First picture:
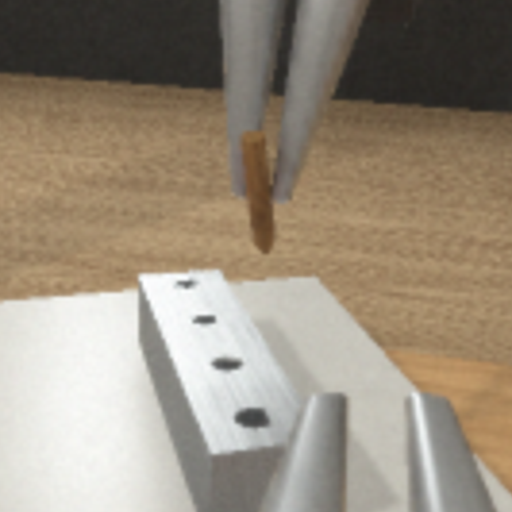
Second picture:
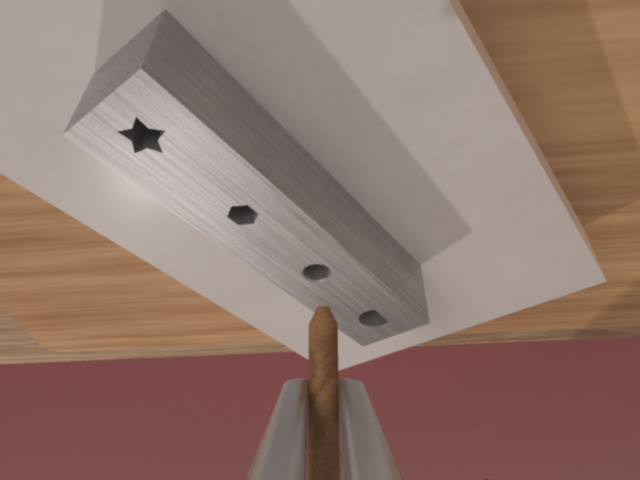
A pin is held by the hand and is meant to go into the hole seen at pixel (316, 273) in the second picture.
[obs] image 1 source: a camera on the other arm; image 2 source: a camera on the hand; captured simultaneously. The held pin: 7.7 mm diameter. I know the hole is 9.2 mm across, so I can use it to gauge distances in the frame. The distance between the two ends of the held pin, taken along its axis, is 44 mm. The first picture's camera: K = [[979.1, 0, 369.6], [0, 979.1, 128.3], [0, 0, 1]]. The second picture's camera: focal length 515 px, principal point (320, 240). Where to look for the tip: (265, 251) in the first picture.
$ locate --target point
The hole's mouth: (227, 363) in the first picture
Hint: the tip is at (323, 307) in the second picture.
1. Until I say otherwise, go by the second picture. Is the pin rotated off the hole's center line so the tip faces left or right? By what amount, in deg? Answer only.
0°
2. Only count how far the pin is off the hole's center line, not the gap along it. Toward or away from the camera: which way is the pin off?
Toward the camera
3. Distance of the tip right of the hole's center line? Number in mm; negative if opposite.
2
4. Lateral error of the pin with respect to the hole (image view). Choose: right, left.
Right
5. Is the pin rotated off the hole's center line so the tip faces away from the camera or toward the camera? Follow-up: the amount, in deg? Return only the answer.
Toward, 18°
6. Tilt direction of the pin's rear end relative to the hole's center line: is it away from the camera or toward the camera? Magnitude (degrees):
Away, 18°
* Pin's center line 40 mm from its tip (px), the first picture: (253, 146)
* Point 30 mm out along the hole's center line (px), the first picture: (229, 271)
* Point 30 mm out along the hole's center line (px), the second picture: (316, 354)
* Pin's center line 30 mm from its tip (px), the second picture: (323, 427)
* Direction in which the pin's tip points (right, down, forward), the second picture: [0.00, -0.93, 0.37]
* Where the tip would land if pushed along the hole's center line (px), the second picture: (322, 225)
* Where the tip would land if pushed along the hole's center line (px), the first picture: (263, 335)
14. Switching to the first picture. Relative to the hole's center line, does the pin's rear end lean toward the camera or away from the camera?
Toward
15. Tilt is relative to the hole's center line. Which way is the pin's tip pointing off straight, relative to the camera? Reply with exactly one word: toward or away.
away
